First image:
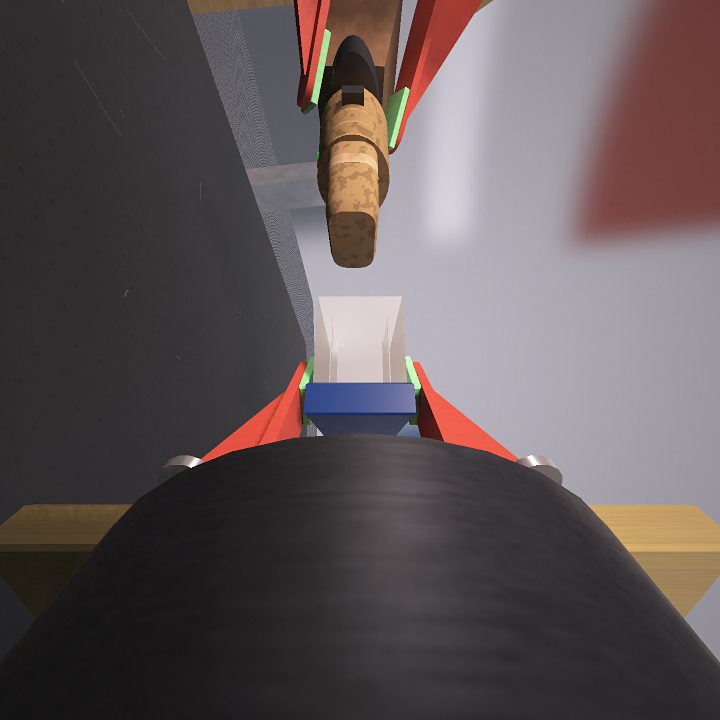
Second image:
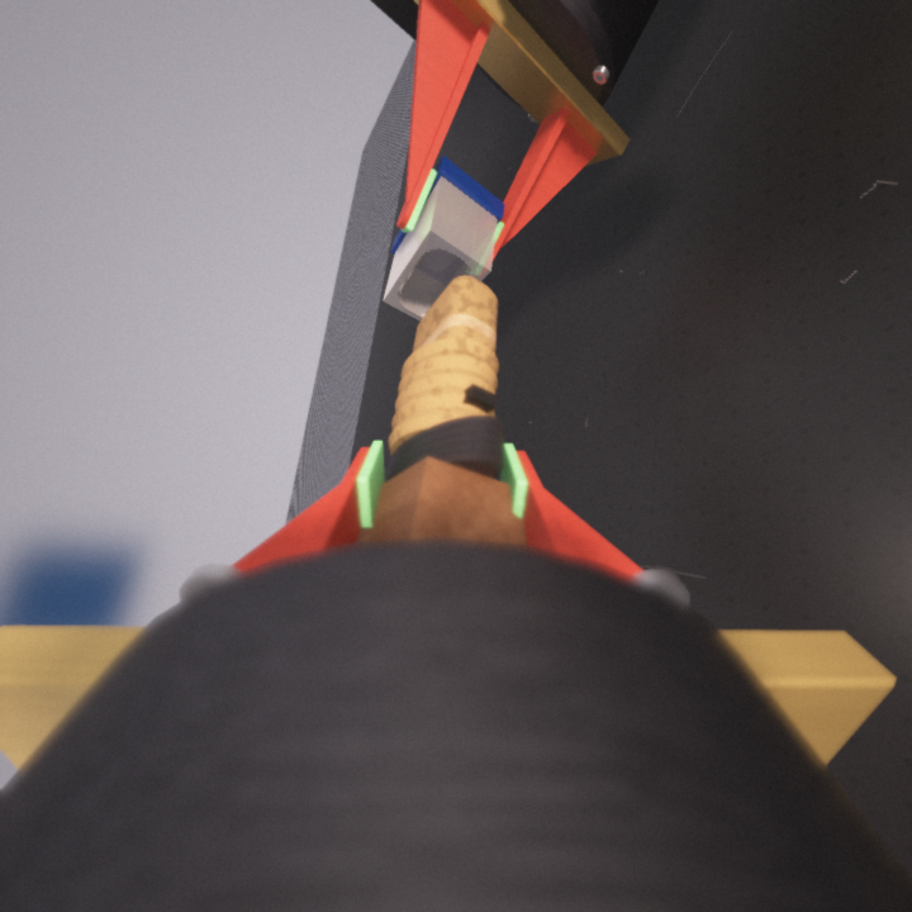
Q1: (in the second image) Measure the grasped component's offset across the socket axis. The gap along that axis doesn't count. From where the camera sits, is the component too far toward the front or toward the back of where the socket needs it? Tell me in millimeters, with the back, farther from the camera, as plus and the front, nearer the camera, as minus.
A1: -14.7 mm
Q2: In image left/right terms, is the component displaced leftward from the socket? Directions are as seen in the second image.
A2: No
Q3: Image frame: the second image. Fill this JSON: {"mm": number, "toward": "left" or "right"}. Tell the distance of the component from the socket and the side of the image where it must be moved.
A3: {"mm": 9.1, "toward": "left"}
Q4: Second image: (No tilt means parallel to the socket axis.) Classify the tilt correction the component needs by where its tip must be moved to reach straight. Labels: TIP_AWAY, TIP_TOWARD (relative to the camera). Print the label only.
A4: TIP_TOWARD
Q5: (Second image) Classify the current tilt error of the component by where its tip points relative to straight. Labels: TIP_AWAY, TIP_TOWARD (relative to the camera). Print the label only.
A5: TIP_AWAY
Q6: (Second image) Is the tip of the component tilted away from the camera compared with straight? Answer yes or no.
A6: yes
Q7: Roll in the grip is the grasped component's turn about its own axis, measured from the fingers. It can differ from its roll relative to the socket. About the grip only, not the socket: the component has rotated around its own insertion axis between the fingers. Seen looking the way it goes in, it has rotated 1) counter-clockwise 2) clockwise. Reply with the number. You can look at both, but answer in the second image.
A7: 2
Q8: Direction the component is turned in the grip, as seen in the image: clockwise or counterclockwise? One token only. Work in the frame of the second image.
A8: clockwise
